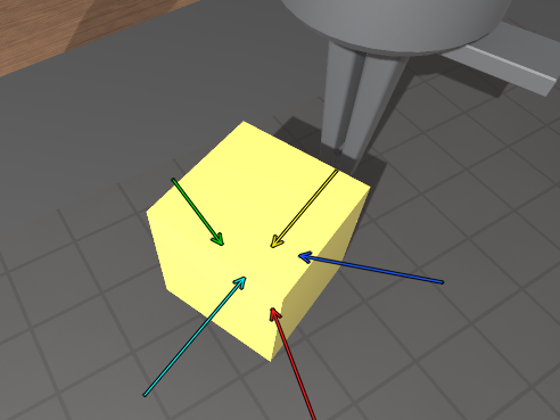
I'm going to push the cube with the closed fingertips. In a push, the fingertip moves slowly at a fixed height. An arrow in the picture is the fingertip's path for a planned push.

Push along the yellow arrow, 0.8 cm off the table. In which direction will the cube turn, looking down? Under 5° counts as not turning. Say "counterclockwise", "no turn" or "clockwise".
no turn
